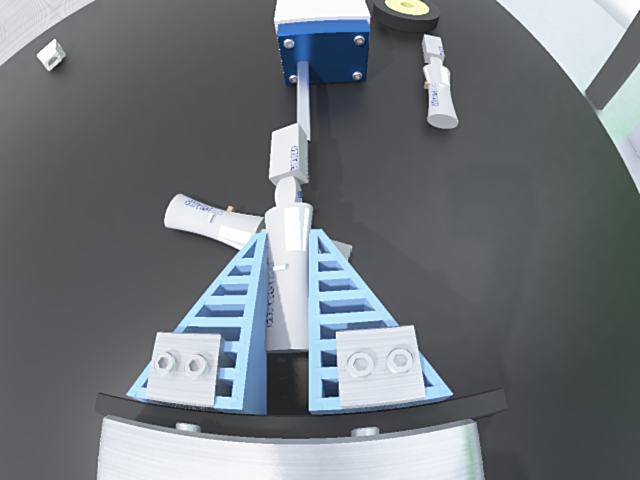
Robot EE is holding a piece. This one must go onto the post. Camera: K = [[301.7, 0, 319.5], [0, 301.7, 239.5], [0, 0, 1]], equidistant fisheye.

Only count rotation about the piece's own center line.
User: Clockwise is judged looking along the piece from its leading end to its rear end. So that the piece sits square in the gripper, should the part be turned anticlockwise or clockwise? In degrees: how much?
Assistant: Anticlockwise, 19°
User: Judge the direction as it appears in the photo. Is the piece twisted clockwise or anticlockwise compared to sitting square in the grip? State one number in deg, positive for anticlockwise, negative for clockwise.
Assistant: 19
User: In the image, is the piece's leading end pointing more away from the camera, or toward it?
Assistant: Away
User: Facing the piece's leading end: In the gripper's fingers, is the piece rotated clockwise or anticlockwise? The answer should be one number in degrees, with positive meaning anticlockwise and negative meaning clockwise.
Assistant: -19
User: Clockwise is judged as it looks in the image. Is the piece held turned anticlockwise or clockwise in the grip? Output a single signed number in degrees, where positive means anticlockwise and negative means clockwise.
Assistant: 19
